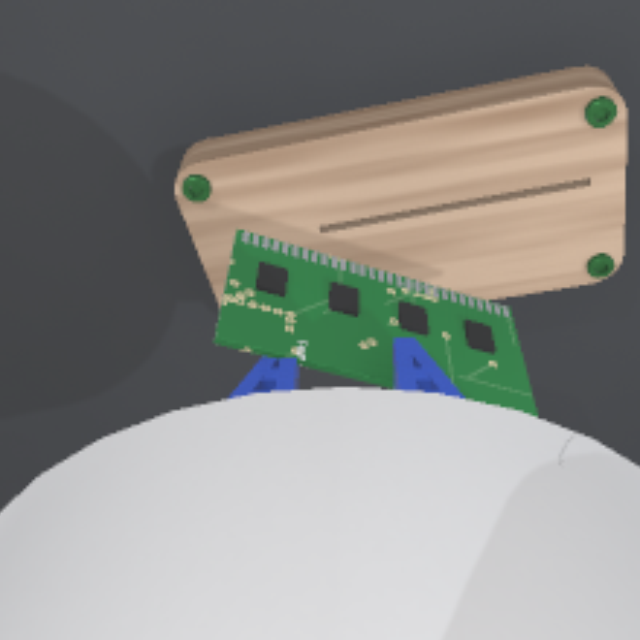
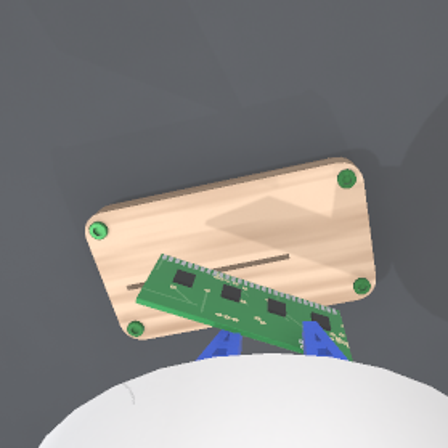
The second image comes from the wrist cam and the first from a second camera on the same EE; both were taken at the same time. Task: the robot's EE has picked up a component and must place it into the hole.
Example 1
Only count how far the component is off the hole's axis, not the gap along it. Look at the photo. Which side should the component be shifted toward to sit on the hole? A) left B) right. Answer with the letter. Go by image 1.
B
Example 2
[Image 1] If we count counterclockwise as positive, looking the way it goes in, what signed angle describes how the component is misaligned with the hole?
-31.3°
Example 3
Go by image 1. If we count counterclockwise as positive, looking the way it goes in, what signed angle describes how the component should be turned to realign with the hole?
31.3°
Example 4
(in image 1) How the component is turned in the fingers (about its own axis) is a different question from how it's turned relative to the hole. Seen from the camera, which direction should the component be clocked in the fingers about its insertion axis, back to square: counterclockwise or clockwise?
counterclockwise
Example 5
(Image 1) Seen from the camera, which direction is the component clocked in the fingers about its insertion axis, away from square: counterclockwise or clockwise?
clockwise
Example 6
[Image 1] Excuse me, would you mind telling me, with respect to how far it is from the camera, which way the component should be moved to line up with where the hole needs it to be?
Nearer the camera
